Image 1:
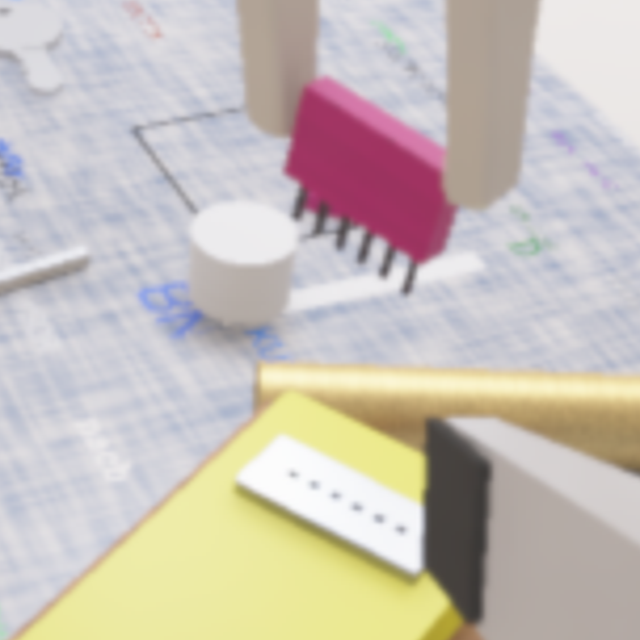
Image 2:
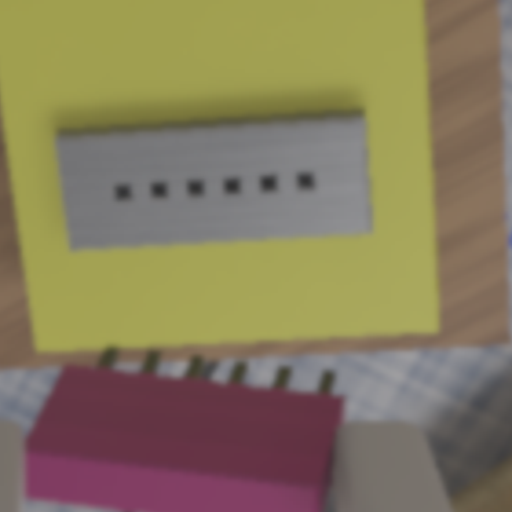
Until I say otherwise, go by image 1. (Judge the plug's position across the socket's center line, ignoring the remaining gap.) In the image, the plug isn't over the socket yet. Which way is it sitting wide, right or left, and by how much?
Left, 4.6 mm

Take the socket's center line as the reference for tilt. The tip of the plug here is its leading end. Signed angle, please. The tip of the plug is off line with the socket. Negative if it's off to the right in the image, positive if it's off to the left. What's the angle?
6°

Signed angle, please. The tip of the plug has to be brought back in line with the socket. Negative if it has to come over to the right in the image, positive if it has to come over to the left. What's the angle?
-6°

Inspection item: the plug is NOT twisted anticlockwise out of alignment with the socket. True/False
True

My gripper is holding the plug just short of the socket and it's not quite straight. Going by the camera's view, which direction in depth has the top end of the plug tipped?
Toward the camera

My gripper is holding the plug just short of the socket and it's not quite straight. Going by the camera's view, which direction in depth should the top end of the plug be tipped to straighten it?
Away from the camera
